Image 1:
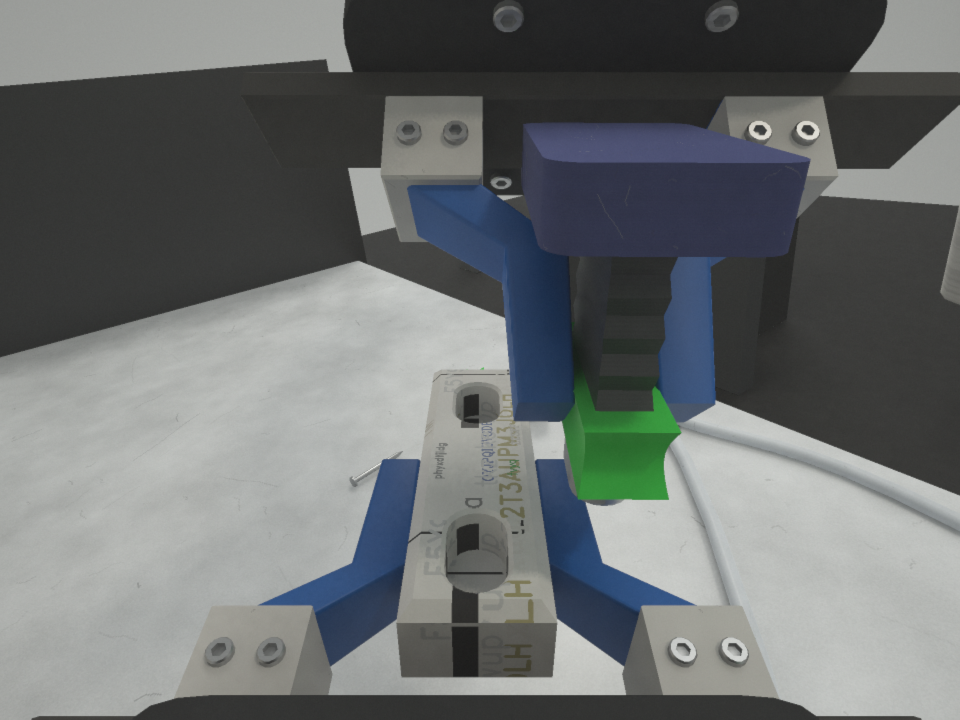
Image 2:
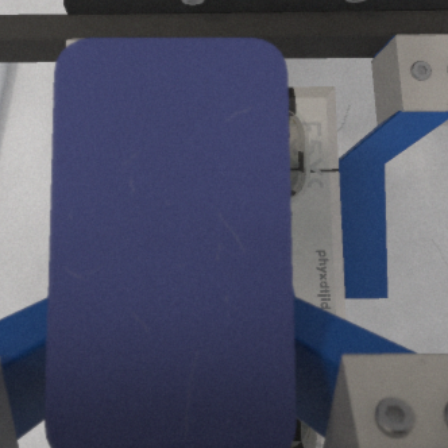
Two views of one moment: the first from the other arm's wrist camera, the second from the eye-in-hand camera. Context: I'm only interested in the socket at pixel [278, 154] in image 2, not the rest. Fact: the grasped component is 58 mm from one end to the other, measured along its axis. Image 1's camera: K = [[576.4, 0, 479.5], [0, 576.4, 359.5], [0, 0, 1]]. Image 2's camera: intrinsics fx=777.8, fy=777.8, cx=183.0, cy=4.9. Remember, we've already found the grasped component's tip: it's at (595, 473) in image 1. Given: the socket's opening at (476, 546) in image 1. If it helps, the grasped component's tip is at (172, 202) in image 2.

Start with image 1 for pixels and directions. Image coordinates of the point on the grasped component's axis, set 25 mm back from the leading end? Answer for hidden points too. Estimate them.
(609, 351)

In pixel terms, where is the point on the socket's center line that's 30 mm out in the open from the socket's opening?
(476, 402)

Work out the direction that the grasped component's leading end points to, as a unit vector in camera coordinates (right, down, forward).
[0.00, 0.89, 0.45]

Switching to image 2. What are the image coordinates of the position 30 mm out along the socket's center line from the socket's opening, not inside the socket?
(302, 157)

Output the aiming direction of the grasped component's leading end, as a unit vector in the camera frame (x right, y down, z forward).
[-0.01, 0.17, 0.99]

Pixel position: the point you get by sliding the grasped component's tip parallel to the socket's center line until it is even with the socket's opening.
(172, 198)

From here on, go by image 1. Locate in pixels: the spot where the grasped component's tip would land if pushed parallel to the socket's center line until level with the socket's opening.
(590, 514)

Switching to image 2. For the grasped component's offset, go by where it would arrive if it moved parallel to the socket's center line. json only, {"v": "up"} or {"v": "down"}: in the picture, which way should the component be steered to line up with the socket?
{"v": "up"}

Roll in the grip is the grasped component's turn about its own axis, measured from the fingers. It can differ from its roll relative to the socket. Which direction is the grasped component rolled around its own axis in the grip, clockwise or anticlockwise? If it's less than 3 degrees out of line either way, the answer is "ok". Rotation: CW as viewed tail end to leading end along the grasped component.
ok

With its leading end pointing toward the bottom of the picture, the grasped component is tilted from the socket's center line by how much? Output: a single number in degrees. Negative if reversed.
0

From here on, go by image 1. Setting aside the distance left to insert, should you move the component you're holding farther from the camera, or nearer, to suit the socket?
Nearer
